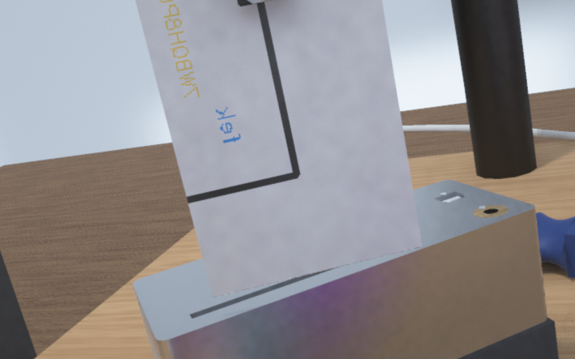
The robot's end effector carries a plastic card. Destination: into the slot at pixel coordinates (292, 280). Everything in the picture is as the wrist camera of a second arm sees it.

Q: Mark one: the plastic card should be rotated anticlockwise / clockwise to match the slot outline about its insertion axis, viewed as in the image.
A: anticlockwise
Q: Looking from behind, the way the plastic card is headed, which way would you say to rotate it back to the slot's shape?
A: Counterclockwise.
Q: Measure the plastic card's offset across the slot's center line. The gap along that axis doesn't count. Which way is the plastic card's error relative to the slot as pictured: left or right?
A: Right
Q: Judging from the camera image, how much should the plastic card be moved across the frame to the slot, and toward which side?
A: 7.2 mm toward the left
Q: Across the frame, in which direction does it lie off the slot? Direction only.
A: right
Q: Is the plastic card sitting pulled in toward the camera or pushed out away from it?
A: Pulled in toward the camera, 10.2 mm.
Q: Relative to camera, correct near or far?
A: Far
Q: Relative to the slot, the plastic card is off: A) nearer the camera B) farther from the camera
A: A
